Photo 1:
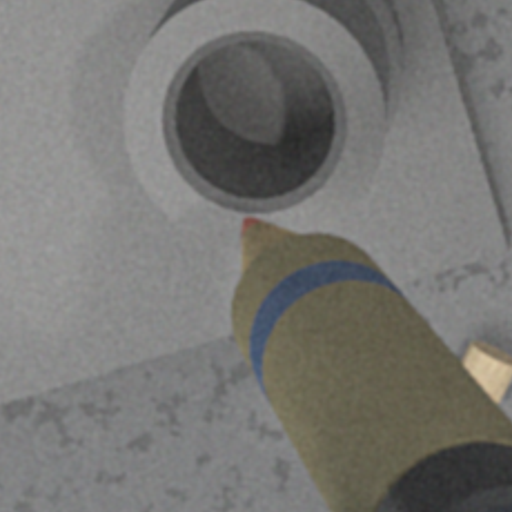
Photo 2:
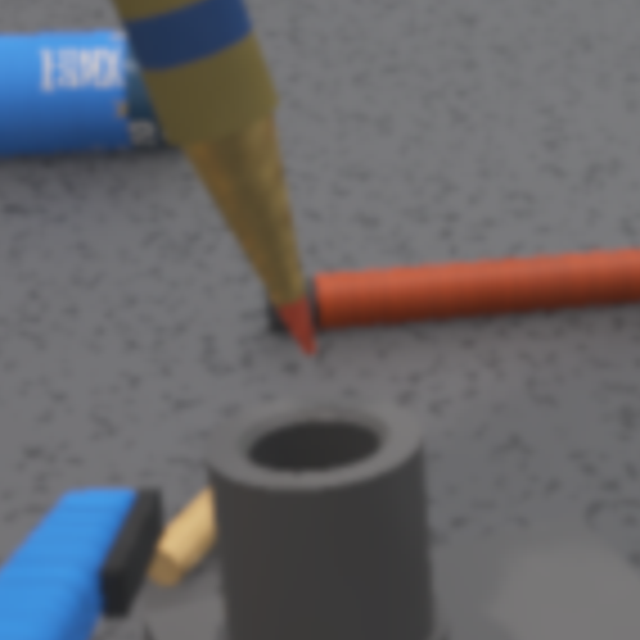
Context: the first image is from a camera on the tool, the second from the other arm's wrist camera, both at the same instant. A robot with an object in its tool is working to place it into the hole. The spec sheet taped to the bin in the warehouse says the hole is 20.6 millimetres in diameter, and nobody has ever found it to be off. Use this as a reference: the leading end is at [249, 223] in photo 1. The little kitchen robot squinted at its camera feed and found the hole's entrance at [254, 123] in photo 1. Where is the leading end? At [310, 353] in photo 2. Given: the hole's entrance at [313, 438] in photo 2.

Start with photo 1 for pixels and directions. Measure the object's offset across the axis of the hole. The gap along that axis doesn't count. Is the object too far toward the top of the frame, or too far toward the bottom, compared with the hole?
Too far toward the bottom
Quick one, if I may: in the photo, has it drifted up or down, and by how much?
Down, 10 mm
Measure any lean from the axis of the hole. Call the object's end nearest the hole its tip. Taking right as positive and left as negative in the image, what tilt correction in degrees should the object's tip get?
14°
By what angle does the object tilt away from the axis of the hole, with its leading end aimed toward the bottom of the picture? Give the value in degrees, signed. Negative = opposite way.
+1
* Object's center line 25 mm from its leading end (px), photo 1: [286, 276]
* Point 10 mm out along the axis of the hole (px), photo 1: [248, 142]
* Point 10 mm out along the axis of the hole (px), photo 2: [308, 378]
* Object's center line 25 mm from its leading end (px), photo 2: [255, 207]
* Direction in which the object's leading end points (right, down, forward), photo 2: [0.28, 0.85, 0.45]
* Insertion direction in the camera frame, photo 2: [0.04, 0.90, 0.43]
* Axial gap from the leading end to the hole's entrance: 10 mm
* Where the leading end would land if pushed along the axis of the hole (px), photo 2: [316, 411]
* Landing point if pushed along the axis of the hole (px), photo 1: [254, 202]
